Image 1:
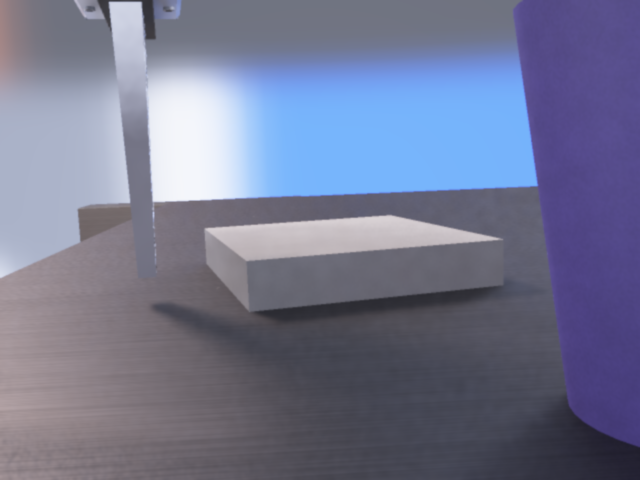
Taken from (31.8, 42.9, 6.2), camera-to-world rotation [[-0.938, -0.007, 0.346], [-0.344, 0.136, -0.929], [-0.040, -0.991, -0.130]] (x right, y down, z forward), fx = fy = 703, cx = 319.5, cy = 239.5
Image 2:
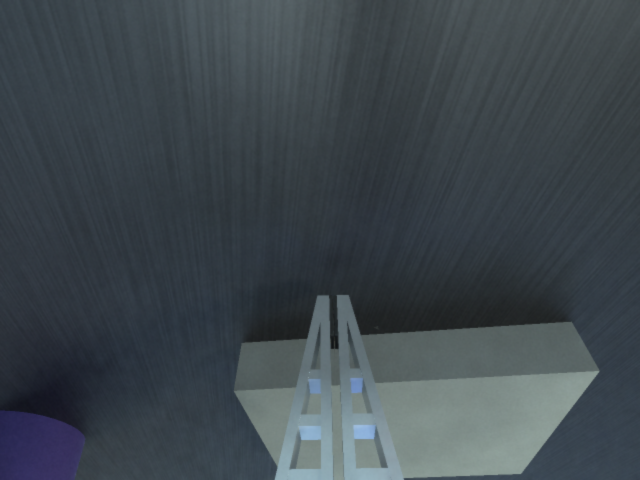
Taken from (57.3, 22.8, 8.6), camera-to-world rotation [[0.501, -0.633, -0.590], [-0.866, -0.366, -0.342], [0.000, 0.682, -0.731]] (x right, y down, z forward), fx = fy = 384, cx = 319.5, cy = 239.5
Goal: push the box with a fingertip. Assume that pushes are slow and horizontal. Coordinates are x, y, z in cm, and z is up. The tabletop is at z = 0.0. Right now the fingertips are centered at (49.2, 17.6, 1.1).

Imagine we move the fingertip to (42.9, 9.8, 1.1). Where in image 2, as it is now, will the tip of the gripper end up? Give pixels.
(403, 422)

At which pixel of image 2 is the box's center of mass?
(401, 417)

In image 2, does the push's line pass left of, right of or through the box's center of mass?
Through it

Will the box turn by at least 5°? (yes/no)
no

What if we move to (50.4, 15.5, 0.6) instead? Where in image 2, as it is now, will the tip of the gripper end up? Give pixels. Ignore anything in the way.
(408, 291)
